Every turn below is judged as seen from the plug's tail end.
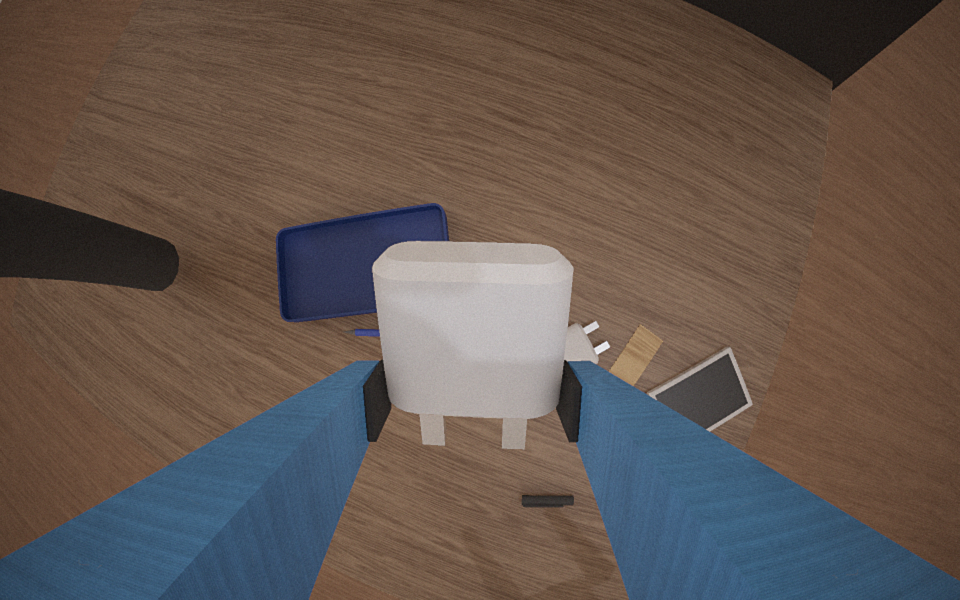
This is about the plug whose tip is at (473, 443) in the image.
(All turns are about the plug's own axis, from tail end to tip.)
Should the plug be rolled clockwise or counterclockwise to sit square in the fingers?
Counterclockwise
